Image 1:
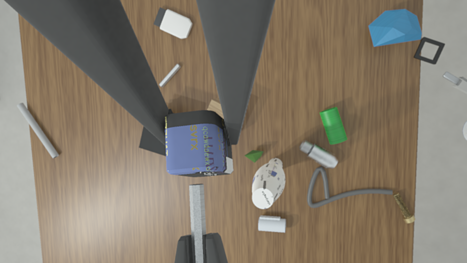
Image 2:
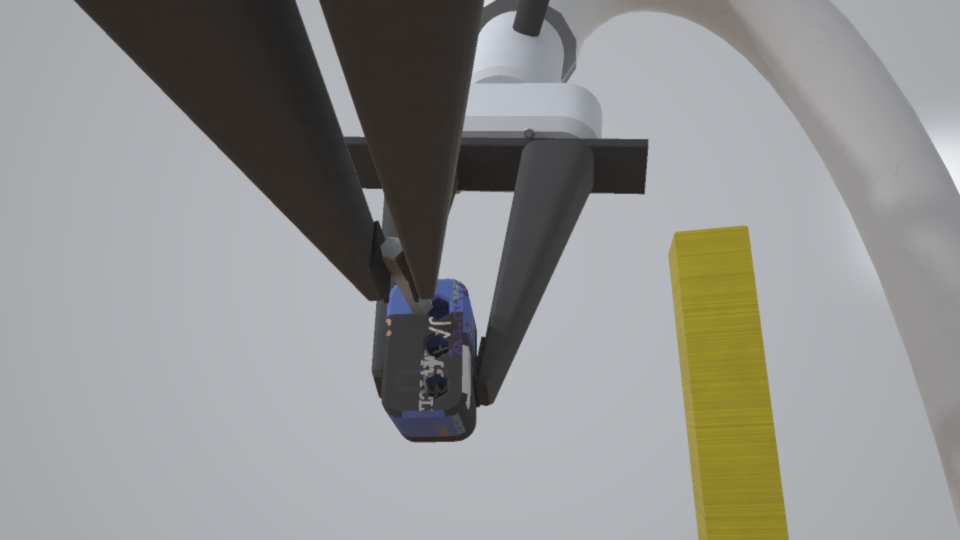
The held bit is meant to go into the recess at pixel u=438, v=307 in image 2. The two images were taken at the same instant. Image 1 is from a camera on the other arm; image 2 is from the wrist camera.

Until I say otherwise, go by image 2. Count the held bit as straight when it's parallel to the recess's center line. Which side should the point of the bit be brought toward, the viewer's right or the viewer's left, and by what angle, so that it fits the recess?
The viewer's left, 3°

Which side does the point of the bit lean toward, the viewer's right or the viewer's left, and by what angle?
The viewer's right, 3°

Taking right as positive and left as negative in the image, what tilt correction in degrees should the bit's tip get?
-3°

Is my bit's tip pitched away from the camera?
Yes.

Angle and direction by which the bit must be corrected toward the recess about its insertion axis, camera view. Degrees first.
17° clockwise

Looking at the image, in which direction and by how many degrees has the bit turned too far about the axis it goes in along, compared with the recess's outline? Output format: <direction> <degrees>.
counterclockwise 17

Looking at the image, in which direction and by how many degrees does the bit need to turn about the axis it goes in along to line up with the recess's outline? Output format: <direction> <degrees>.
clockwise 17

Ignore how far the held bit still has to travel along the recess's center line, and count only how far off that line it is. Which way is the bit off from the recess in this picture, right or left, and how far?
Left, 4.2 mm
